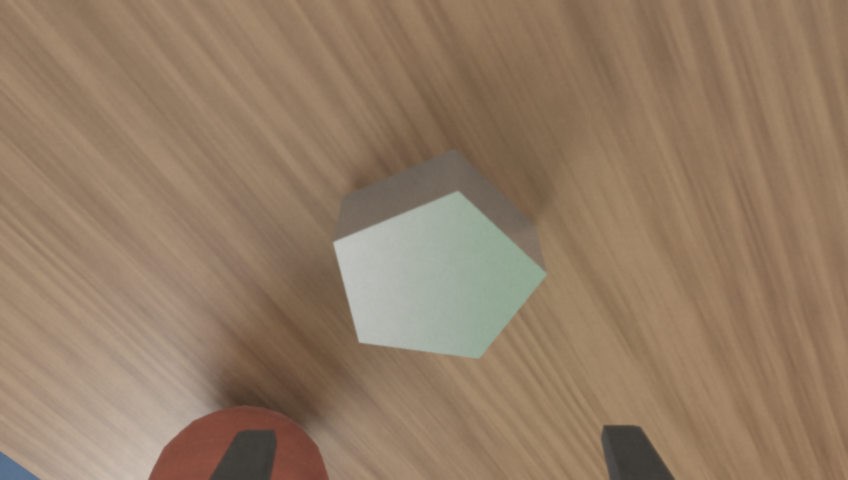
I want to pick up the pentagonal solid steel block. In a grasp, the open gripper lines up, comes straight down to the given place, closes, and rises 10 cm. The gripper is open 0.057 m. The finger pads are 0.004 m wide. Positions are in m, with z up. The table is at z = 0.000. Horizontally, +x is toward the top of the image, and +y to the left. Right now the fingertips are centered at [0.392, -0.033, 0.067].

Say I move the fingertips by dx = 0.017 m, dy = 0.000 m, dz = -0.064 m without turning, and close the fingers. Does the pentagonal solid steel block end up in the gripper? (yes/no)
no

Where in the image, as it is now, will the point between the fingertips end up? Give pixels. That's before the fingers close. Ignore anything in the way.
[434, 172]
